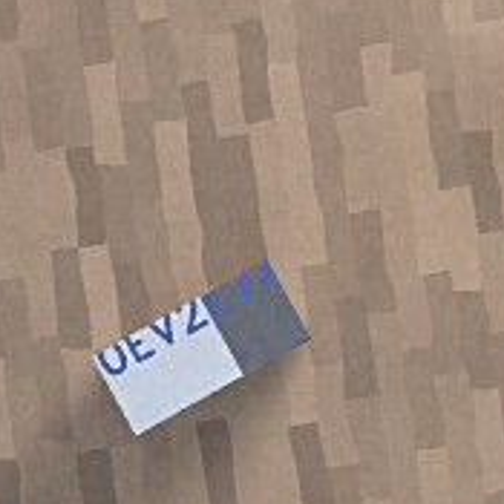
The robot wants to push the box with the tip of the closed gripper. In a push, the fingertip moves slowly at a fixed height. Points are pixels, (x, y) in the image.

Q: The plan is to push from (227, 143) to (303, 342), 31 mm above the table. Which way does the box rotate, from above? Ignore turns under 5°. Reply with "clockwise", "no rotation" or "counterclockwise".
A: clockwise
